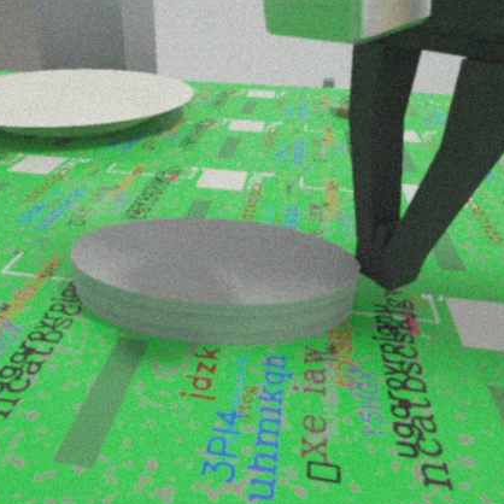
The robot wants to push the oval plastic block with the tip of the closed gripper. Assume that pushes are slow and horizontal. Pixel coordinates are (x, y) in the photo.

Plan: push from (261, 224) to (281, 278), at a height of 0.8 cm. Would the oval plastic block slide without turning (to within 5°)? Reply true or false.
false
